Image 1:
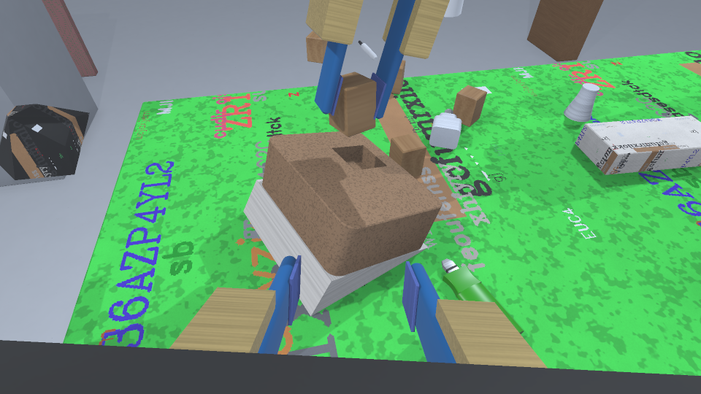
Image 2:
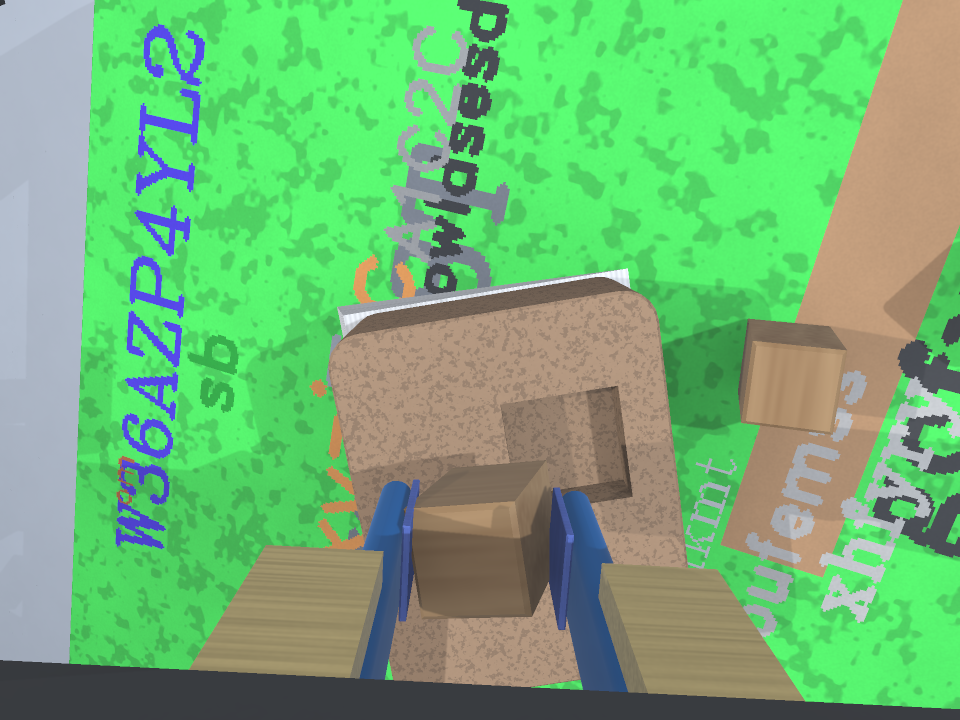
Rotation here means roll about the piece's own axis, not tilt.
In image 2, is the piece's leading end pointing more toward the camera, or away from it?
Away

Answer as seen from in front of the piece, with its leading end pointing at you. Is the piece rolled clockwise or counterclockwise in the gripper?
Clockwise

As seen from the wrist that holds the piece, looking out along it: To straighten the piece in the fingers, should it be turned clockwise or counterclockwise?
Clockwise

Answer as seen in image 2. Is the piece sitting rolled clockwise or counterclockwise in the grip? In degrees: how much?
Counterclockwise, 13°

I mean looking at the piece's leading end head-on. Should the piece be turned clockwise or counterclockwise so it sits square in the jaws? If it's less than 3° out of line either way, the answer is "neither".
Counterclockwise
